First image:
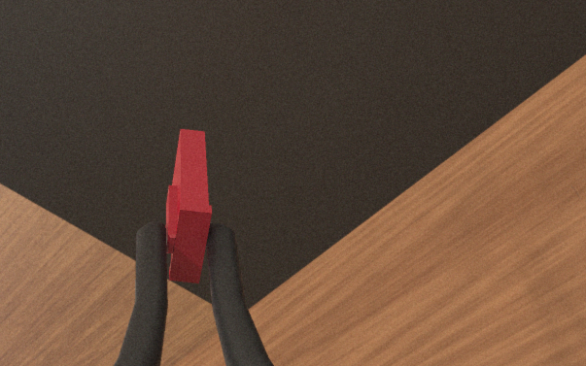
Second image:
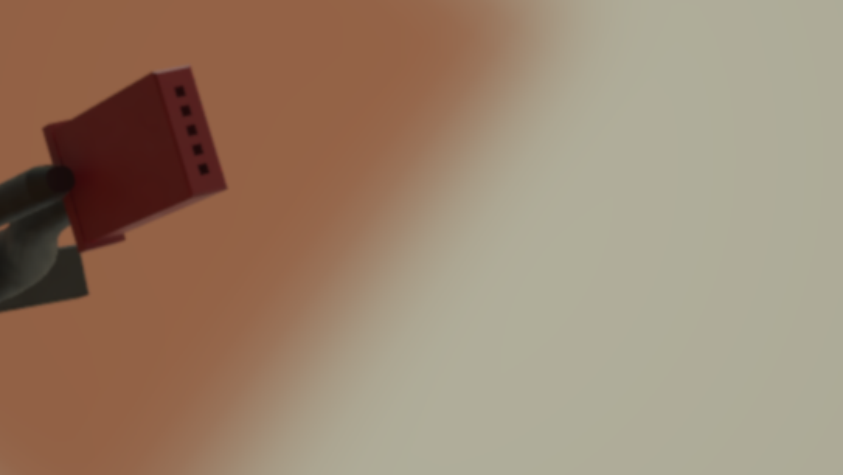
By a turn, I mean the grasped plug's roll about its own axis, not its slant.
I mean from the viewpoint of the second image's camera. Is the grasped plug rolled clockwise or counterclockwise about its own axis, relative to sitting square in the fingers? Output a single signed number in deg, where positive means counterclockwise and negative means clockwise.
5
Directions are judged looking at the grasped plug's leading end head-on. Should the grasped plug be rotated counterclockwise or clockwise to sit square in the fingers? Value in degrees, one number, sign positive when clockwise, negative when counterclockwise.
5
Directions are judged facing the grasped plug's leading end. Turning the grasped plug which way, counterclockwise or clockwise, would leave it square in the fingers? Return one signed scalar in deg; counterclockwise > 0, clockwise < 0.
-5
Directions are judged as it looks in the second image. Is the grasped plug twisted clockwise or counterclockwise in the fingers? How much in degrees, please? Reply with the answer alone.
counterclockwise, 5°
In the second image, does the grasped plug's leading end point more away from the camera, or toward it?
toward
